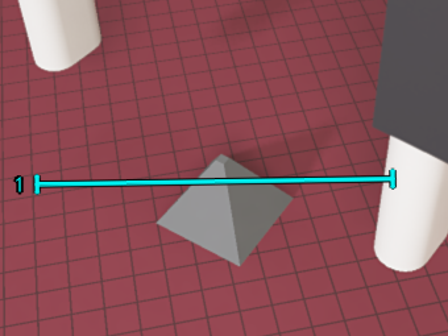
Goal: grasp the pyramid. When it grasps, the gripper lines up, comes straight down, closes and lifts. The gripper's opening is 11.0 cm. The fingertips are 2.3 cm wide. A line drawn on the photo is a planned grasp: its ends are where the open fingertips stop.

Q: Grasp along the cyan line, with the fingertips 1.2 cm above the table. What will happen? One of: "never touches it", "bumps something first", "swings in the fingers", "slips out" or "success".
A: slips out
